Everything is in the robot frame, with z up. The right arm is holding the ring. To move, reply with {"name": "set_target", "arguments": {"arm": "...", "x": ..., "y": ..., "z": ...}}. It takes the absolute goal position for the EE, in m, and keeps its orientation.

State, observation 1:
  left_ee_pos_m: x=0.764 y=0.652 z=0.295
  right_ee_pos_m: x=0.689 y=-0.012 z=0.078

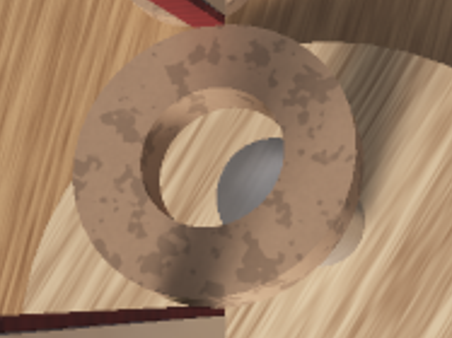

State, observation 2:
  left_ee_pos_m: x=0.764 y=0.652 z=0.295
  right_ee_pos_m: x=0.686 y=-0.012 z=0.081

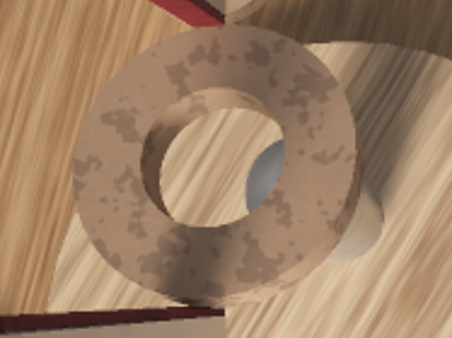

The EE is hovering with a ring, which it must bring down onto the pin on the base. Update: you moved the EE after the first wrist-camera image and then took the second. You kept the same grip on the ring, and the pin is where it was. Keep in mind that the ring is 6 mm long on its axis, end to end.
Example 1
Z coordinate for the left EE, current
0.295
